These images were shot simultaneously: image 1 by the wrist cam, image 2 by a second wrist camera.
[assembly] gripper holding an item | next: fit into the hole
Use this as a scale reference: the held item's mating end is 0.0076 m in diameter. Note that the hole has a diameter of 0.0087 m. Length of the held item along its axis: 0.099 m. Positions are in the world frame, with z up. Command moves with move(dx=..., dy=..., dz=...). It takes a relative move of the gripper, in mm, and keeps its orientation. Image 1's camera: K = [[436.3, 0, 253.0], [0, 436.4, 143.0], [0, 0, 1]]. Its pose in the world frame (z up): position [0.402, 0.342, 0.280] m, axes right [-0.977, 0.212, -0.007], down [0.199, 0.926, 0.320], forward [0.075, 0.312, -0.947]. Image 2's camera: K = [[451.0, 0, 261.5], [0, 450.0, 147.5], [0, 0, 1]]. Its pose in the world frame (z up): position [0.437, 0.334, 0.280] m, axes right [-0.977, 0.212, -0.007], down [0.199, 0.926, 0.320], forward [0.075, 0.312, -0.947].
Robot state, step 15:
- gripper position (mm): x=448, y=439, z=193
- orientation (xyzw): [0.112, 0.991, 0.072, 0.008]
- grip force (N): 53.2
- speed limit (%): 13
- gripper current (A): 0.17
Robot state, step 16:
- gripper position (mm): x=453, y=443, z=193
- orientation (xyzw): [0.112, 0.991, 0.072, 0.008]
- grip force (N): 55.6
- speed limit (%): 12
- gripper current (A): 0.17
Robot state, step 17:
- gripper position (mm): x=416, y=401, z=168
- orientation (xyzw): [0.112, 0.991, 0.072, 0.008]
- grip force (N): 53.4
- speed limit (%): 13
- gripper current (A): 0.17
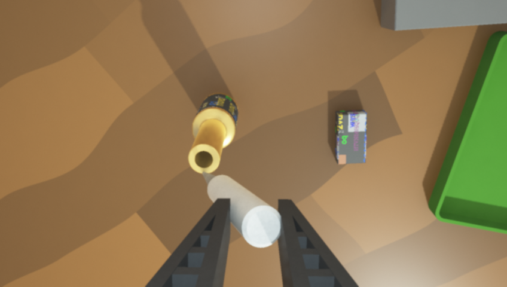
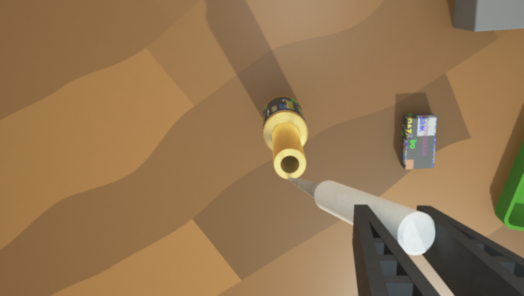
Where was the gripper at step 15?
x=448, y=439, z=193
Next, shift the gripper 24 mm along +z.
move(dx=0, dy=0, dz=24)
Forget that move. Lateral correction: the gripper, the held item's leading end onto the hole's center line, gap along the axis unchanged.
move(dx=-2, dy=-6, dz=0)
